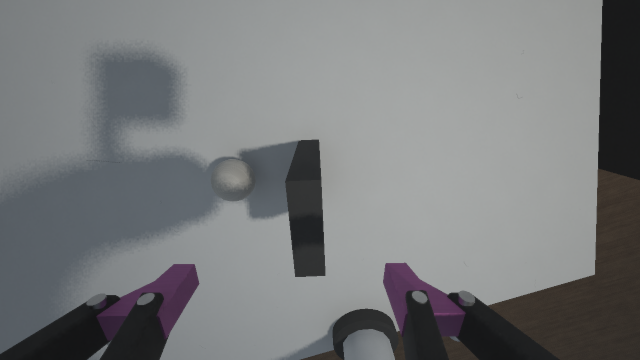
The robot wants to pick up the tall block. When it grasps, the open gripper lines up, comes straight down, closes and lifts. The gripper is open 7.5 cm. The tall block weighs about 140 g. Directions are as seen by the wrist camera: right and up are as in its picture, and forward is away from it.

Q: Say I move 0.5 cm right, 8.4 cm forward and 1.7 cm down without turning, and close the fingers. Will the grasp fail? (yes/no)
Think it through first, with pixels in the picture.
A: Open fingertips: (262, 252) and (360, 251)
Their height above the table: 8.8 cm
Way in: clear.
The fingers overlap it by 2.4 cm from their tips.
Width at the pads: 2.1 cm
Once gripped, the pads press on it about 5° from head-on.
Weight: about 140 g
Center of mass: (309, 194), 3.3 cm horizontally from the middle of where it's gripped
The pads can hold that.
Answer: no
